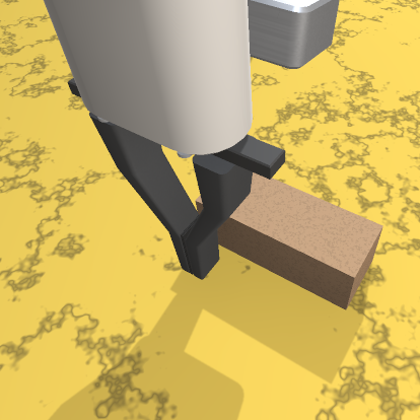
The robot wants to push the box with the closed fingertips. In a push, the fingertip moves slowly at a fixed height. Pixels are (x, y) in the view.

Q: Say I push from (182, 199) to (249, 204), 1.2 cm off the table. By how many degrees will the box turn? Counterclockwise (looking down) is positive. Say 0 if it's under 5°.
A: -8

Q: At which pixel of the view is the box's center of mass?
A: (286, 231)

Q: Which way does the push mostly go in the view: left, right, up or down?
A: right
